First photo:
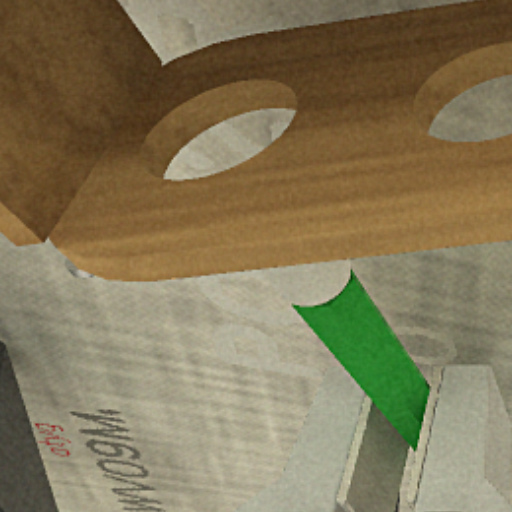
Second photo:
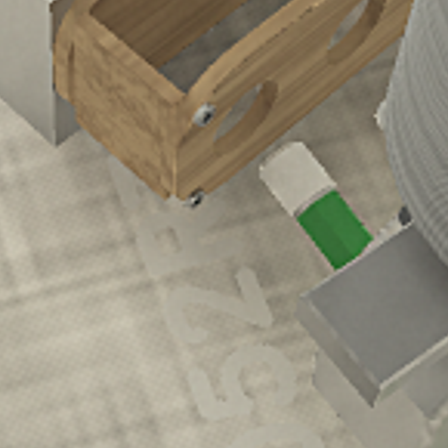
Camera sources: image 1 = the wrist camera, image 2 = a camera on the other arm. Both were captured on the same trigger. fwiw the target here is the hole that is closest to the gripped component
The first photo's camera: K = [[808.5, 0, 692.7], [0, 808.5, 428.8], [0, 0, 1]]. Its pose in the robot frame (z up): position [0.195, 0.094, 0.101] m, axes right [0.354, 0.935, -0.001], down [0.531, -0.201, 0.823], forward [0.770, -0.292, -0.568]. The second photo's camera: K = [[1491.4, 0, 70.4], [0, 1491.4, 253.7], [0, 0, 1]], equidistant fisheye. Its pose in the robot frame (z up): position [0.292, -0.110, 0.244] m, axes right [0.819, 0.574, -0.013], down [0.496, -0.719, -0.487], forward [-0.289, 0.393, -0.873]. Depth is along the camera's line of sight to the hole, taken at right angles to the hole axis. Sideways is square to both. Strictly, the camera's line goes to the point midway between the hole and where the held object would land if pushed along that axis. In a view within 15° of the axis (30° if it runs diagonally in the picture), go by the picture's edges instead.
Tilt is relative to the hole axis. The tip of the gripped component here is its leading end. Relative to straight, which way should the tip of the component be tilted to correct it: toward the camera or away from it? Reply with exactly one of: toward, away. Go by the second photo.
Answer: away
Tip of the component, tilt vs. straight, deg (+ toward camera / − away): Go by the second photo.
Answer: 5°
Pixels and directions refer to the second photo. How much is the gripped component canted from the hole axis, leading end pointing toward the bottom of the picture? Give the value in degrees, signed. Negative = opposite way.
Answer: -11
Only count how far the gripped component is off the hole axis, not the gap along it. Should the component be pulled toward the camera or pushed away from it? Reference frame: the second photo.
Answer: pushed
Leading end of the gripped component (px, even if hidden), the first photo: (275, 224)
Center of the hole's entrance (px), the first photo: (239, 155)
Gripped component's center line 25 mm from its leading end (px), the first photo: (358, 334)
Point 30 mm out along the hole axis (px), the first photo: (369, 335)
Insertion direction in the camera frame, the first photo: [-0.15, -0.56, -0.81]
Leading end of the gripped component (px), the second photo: (278, 155)
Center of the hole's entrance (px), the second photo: (245, 118)
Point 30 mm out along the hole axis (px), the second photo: (370, 224)
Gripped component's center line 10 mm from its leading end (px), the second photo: (312, 199)
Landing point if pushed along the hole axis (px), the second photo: (239, 122)
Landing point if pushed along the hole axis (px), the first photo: (226, 158)
